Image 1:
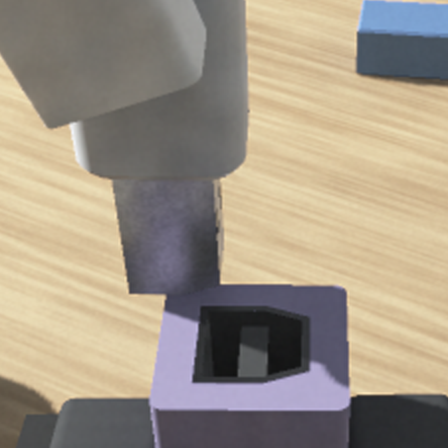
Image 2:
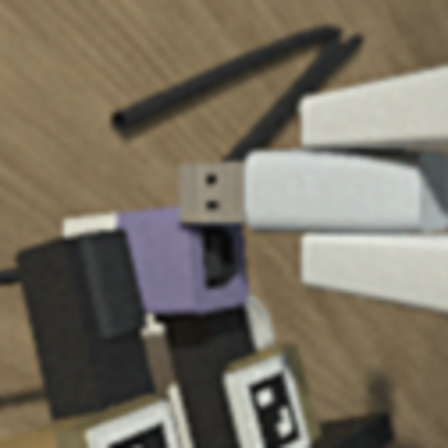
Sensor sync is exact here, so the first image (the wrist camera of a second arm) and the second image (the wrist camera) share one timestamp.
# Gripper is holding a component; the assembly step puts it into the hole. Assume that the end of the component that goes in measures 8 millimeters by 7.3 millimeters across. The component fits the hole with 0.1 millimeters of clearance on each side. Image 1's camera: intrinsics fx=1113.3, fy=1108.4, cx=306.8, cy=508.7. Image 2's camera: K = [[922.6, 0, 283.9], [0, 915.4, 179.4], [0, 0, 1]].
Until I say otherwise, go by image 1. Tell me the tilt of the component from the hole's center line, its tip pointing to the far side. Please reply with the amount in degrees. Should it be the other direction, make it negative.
6
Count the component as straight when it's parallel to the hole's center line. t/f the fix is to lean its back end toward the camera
false
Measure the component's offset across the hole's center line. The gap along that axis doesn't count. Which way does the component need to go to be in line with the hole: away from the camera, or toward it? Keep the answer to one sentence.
It needs to go toward the camera.
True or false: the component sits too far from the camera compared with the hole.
True
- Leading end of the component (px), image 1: (178, 264)
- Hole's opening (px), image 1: (253, 343)
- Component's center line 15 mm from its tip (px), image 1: (161, 102)
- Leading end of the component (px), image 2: (192, 192)
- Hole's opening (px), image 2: (219, 255)
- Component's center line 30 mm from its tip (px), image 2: (388, 191)
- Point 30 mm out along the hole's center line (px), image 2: (408, 240)
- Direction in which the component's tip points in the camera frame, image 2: [-0.88, 0.01, 0.48]
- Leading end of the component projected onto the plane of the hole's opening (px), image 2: (188, 193)
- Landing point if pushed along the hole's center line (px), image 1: (179, 272)
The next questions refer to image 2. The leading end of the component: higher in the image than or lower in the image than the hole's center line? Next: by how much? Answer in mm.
Higher, 9.6 mm
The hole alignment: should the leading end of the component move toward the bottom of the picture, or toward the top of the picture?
Down
